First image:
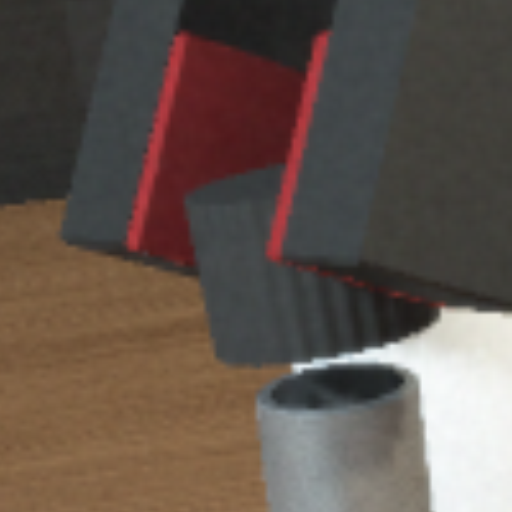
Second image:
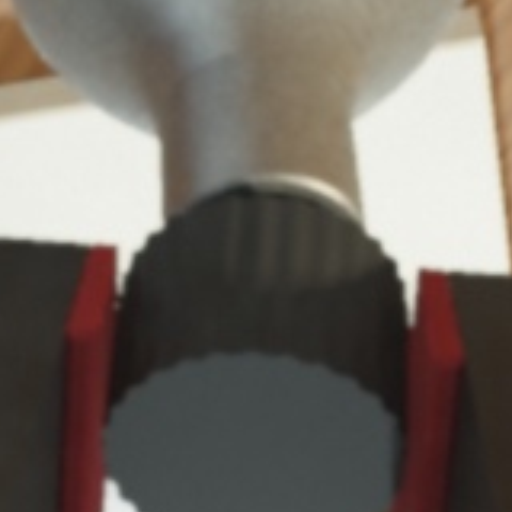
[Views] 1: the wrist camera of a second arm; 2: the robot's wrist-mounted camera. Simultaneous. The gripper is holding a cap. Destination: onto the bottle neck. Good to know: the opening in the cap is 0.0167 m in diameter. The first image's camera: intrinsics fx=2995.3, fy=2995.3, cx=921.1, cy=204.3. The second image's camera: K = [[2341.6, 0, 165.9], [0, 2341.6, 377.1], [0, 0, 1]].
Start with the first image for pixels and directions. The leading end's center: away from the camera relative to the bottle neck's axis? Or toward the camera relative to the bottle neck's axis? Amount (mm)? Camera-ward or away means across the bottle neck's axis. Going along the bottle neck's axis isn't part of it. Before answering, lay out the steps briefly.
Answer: The first image: leading end at (328, 335), bottle neck at (337, 386)
The second image: leading end at (264, 302), bottle neck at (266, 254)
Let g be the gap along the axis, d the offset away from the first image's camera, and s the offset to the right in the first image
s ≈ -0.3 mm
In the first image it looks 4.8 mm out along the axis: 0.95 g + 0.3 d = 4.8
In the second image it looks -0.4 mm across the axis (right is positive): -0.75 d + 0.67 s = -0.4
Solving: g = 5.0 mm, d = 0.3 mm
Answer: away, 0.3 mm
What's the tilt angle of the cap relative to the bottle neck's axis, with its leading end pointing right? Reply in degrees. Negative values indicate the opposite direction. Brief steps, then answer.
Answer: Leading end at (328, 335)
10 mm back along its center line: (309, 232)
If it were straight, that would be at (316, 233)
The difference has a component of 7.2 px left
At about 10.97 px/mm, that's 7.2 / 10.97 = 0.7 mm
Its back end leans asin(0.7 / 10) = 4° that way, so its leading end points right
Answer: 4
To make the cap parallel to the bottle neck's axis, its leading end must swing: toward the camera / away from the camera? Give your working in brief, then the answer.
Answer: Leading end at (328, 335)
10 mm back along its center line: (309, 232)
If it were straight, that would be at (316, 233)
The difference has a component of 2.3 px away from the camera
At about 2.72 px/mm, that's 2.3 / 2.72 = 0.8 mm
Its back end leans asin(0.8 / 10) = 5° that way, so its leading end points toward the camera
Answer: away
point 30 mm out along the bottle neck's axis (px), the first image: (301, 75)
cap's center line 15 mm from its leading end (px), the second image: (253, 457)
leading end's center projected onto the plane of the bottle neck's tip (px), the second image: (260, 255)
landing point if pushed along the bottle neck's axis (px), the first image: (334, 385)
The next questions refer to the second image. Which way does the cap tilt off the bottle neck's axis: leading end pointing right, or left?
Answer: right
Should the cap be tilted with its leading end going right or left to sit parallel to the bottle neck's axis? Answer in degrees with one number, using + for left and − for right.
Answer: 6
